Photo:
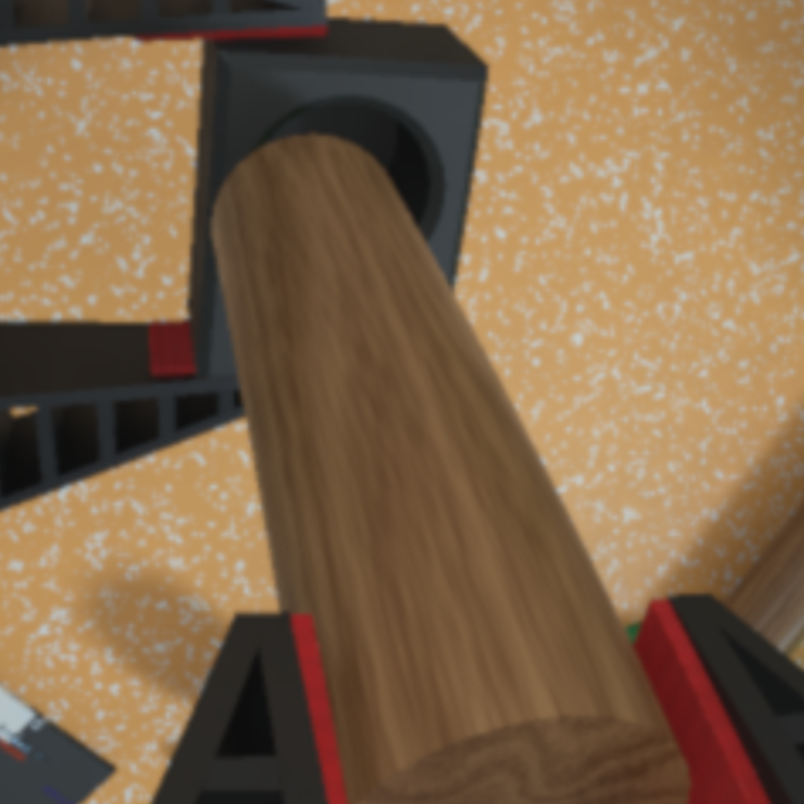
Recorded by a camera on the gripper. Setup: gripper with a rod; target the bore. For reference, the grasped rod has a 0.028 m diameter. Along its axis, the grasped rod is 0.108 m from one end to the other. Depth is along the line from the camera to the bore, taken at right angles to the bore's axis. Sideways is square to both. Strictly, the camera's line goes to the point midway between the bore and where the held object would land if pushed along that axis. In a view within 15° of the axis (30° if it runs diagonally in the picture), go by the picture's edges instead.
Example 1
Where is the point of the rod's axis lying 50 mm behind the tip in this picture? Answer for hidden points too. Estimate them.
(372, 409)

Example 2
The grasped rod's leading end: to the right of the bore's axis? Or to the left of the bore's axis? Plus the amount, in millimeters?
left, 6.8 mm

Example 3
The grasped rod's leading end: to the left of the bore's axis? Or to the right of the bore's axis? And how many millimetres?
left, 6.8 mm

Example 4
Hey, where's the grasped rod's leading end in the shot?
(306, 224)

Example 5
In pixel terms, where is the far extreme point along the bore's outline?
(373, 272)

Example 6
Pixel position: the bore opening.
(343, 196)

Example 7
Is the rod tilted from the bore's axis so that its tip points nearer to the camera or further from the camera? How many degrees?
0 deg

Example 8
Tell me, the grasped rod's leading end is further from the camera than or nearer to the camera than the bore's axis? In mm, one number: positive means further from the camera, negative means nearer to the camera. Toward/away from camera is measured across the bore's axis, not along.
-3.3

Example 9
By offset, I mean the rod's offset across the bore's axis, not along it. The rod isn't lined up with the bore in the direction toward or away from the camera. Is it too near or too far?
Too near

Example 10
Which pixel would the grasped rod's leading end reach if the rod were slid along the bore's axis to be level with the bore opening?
(295, 195)

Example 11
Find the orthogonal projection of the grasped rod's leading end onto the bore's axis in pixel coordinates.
(356, 224)

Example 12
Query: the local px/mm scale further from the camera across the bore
5.8

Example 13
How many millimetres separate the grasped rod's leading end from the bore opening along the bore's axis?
11.0 mm
